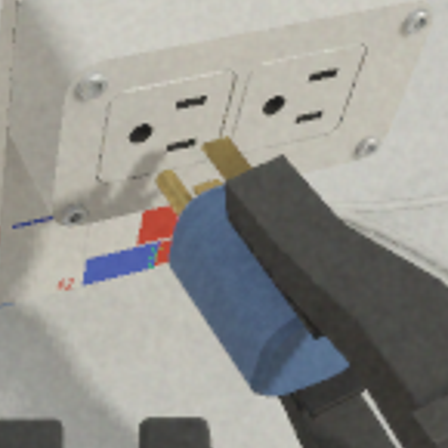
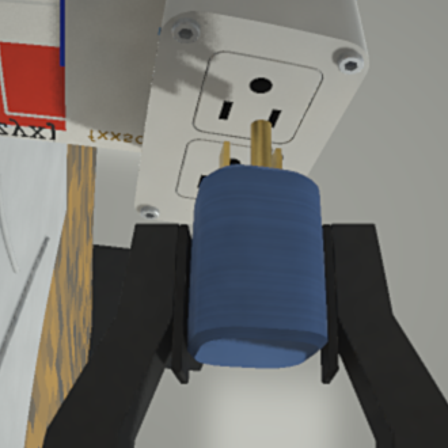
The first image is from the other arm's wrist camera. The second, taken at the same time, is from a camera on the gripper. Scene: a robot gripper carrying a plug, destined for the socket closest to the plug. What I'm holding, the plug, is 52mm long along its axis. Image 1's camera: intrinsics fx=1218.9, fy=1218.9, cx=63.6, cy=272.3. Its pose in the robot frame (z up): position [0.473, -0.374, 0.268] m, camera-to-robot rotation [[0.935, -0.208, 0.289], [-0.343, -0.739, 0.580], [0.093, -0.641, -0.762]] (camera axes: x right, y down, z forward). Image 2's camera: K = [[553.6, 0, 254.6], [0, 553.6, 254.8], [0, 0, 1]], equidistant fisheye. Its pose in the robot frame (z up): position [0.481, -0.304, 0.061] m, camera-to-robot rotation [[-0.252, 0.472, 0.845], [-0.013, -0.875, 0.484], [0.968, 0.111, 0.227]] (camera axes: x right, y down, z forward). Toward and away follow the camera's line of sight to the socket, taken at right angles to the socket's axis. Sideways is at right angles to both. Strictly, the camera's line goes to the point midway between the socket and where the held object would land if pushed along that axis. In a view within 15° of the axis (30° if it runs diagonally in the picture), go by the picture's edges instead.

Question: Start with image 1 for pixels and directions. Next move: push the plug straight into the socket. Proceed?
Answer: Not yet. Swing the plug's back end 3 deg left, pivoting on its tip. Then push it straight in.
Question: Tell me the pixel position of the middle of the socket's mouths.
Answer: (165, 128)
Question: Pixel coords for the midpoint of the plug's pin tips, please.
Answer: (188, 169)
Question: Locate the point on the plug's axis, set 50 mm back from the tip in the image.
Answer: (315, 344)
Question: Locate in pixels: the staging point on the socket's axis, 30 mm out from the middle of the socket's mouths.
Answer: (226, 226)
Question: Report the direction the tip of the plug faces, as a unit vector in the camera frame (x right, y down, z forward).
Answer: [-0.42, -0.71, 0.56]
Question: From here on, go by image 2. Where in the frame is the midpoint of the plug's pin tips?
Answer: (255, 138)
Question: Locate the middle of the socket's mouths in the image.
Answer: (254, 101)
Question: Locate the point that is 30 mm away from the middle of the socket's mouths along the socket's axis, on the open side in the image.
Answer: (255, 200)
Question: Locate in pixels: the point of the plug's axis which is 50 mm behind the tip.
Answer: (255, 346)
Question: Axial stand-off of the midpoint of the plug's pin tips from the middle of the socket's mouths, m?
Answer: 0.013 m
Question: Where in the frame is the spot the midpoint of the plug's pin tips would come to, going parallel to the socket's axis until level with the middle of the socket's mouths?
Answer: (254, 100)
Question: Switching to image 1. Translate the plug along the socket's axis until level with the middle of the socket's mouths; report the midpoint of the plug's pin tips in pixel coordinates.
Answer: (163, 129)
